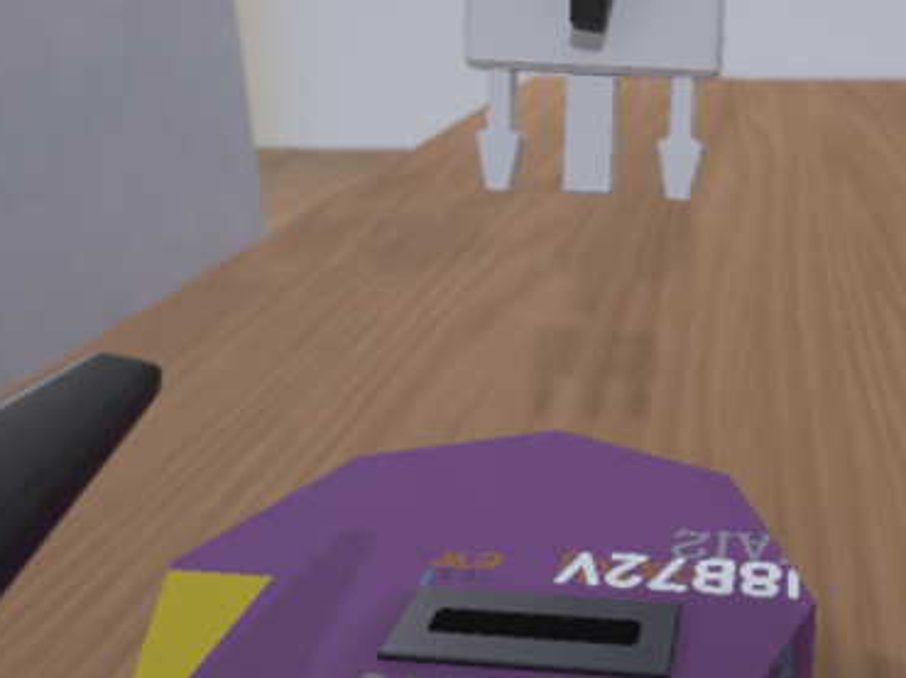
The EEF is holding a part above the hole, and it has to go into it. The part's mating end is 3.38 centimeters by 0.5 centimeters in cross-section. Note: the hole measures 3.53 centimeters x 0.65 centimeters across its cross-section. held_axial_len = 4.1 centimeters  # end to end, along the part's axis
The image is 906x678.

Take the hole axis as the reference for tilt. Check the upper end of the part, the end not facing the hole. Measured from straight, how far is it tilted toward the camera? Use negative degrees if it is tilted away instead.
-10°
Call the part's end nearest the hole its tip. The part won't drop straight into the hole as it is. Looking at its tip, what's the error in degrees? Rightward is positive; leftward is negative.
-4°
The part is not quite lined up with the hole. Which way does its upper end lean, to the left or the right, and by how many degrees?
To the right, 4°
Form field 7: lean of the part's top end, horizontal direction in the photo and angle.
Right, 4°
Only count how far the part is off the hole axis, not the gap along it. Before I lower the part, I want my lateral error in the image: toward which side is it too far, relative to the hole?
The right.
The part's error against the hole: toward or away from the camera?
Away
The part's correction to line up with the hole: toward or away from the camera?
Toward
